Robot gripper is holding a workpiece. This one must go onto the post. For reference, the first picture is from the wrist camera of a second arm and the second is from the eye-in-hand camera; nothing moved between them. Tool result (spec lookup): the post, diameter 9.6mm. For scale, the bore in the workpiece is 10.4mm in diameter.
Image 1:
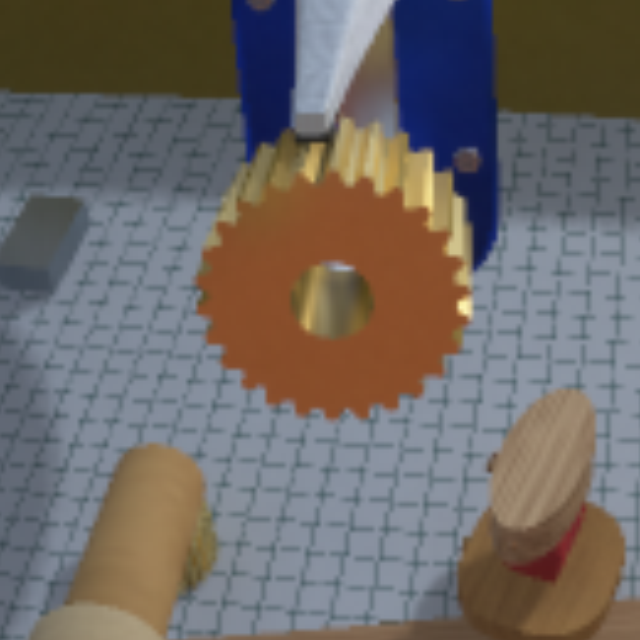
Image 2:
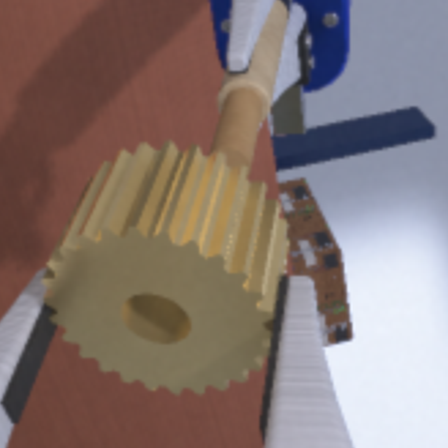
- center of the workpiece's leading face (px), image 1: (332, 301)
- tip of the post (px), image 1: (159, 483)
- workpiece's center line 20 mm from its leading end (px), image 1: (344, 237)
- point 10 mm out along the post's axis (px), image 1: (177, 429)
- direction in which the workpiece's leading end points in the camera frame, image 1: [0.02, 0.43, -0.90]
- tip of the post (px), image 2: (228, 166)
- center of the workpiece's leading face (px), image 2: (183, 229)
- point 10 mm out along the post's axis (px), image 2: (221, 194)
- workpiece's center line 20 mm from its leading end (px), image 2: (156, 318)
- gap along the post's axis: 38.9 mm
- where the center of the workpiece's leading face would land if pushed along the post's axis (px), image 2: (218, 109)
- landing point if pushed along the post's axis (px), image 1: (296, 482)

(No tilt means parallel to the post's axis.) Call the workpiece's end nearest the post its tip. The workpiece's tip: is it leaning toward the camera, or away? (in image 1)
toward

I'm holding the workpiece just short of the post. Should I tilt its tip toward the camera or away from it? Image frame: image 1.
Away from the camera.

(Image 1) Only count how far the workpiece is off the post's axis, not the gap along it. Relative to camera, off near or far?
Near

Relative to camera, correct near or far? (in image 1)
Far

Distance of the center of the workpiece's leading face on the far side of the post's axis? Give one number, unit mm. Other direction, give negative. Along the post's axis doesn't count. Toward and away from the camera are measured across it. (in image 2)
-13.2
